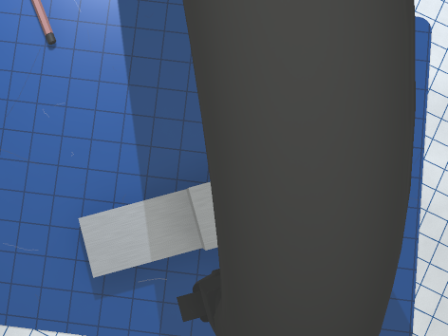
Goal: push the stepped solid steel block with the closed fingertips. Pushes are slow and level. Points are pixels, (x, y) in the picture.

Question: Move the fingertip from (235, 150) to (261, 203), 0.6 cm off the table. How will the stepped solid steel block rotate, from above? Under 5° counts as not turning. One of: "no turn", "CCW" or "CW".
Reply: CW
